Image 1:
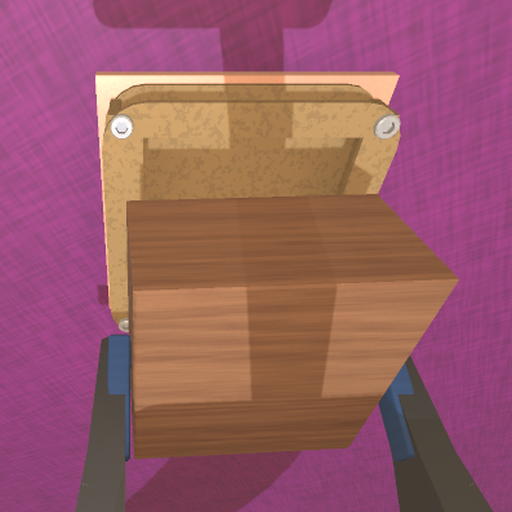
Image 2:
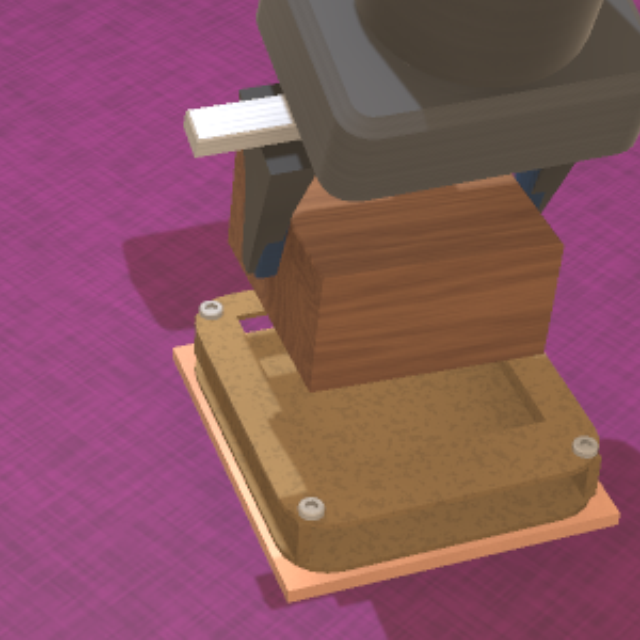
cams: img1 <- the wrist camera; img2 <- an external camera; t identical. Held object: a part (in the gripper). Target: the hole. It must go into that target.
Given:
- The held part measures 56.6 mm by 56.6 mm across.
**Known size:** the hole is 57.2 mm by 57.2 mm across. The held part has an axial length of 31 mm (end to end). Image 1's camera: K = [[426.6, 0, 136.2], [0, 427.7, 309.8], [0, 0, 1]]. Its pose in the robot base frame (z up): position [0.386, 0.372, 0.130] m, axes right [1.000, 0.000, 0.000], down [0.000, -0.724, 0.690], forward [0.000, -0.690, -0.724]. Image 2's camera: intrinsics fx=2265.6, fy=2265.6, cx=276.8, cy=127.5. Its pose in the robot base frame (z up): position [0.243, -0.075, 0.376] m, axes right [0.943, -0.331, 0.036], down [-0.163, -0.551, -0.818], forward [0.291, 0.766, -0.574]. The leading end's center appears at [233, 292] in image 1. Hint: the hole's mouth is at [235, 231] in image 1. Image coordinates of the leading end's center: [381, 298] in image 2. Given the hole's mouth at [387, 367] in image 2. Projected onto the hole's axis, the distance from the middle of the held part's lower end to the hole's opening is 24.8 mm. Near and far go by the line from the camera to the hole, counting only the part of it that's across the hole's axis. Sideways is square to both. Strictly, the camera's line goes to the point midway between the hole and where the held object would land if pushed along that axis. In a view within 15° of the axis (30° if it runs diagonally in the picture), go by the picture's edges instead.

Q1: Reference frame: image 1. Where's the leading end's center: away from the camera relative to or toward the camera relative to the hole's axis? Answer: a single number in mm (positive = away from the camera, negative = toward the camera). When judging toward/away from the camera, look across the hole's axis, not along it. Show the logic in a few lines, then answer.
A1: Image 1: leading end at [233, 292], hole at [235, 231]
Image 2: leading end at [381, 298], hole at [387, 367]
Let g be the gap along the axis, d the offset away from image 1's camera, and s the offset to the right in image 1
s ≈ -5.2 mm
In image 1 it looks 15.2 mm out along the axis: 0.58 g + 0.82 d + 0.03 s = 15.2
In image 2 it looks 15.7 mm out along the axis: 0.76 g - 0.46 d + 0.47 s = 15.7
Solving: g = 24.7 mm, d = 1.3 mm
Answer: 1.3
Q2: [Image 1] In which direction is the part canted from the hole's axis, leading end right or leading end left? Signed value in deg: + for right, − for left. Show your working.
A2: Leading end at [233, 292]
30 mm back along its center line: [263, 382]
If it were straight, that would be at [255, 383]
The difference has a component of 7.8 px right
At about 4.73 px/mm, that's 7.8 / 4.73 = 1.6 mm
Its rear end leans asin(1.6 / 30) = 3° that way, so its leading end points left
Answer: -3
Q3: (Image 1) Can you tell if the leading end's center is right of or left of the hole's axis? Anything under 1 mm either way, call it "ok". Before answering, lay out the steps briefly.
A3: Leading end at [233, 292], hole at [235, 231]
Gap along the axis ≈ 24.8 mm
Pushed straight in, it lands at [220, 239]
Its miss has a component of 17.4 px left
Scale that way ≈ 3.35 px/mm
Offset = 17.4 / 3.35 = 5.2 mm
Answer: Left
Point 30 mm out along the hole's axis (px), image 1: [255, 297]
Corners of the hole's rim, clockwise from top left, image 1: [143, 137], [363, 137], [304, 300], [141, 300]
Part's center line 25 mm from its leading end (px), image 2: [393, 210]
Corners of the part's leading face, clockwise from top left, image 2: [227, 243], [445, 212], [543, 355], [309, 394]
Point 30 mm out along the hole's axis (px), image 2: [395, 269]
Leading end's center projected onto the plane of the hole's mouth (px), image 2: [375, 378]
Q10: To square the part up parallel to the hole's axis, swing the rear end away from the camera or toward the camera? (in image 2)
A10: Toward
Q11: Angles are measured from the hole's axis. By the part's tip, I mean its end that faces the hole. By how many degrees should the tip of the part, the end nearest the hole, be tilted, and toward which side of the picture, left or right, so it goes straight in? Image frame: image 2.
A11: 3° to the right
